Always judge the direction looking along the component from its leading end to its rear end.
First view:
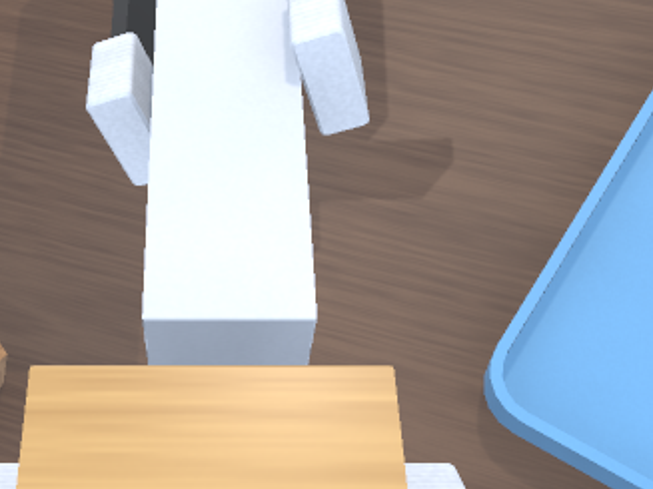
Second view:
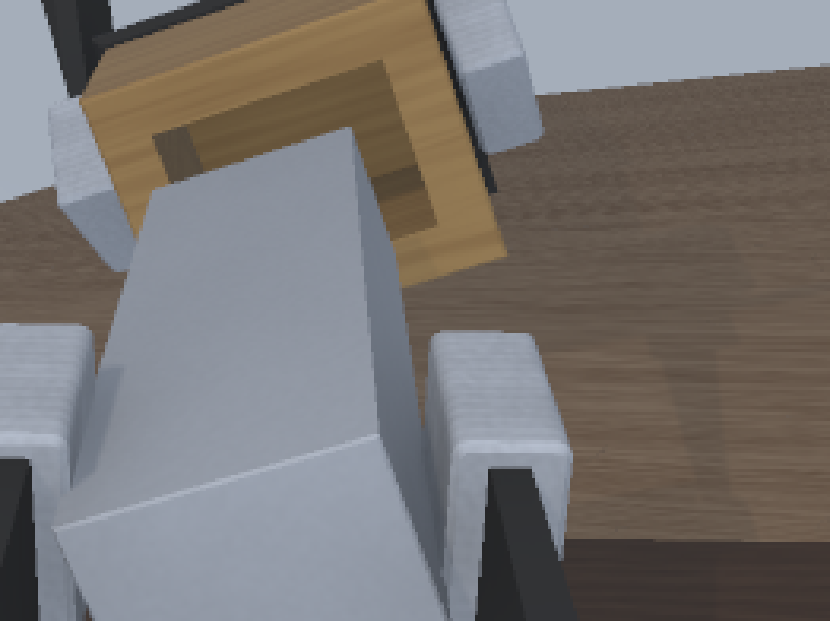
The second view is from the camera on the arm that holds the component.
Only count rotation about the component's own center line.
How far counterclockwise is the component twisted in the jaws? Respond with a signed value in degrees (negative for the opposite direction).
-20
